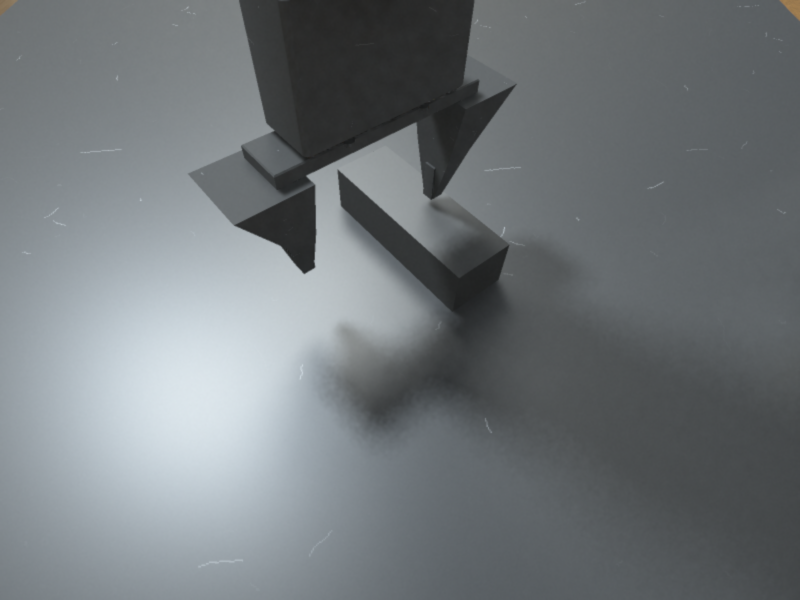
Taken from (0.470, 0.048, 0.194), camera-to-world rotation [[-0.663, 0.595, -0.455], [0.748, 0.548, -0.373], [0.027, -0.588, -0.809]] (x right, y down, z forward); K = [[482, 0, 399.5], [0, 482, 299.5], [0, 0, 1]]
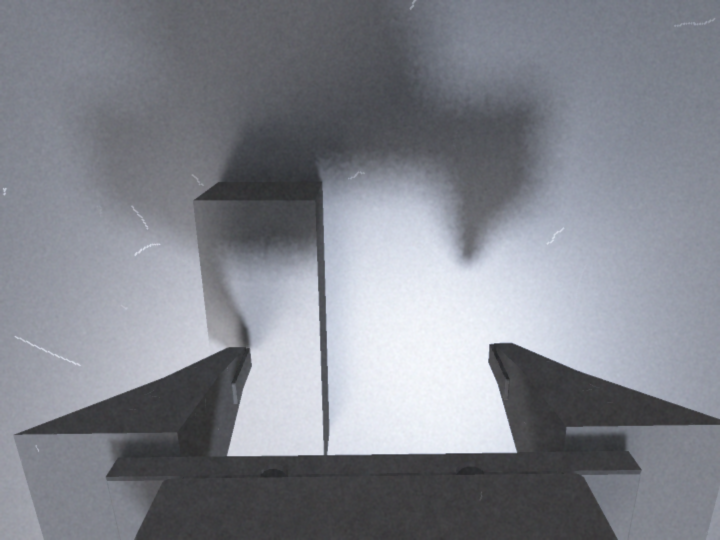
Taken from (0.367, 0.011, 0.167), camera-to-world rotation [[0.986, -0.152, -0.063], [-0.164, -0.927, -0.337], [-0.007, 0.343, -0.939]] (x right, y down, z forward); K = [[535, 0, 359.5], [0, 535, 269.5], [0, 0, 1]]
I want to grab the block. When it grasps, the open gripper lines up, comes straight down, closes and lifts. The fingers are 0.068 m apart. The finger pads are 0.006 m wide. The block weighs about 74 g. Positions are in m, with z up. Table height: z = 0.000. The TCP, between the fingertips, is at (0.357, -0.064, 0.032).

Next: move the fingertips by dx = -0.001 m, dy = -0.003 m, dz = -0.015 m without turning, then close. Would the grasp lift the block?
No.

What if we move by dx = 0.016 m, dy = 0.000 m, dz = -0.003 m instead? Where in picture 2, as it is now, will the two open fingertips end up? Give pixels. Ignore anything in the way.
(308, 344) and (543, 340)

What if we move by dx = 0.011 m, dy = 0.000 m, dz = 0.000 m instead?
(287, 350) and (526, 346)

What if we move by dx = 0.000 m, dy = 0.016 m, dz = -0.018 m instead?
(250, 282) and (471, 278)

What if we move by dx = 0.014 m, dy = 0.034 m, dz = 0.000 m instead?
(272, 236) and (530, 231)
